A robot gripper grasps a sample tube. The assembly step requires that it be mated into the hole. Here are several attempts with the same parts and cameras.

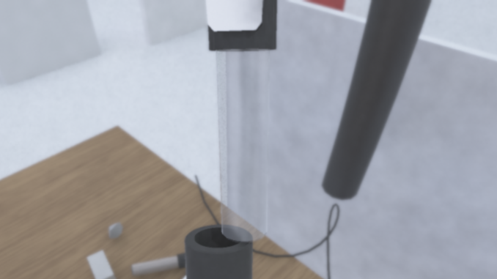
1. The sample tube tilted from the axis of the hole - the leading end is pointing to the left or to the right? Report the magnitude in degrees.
1° right
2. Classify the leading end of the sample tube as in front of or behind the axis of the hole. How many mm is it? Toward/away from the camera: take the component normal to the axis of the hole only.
2 mm behind
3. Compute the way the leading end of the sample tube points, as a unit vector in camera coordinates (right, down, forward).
[0.02, 0.94, 0.33]

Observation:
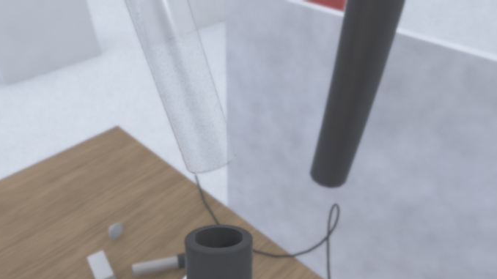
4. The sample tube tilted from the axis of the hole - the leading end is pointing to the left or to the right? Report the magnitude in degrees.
17° right
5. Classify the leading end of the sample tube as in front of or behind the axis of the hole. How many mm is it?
6 mm in front
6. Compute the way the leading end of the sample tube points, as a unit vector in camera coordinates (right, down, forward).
[0.29, 0.89, 0.35]
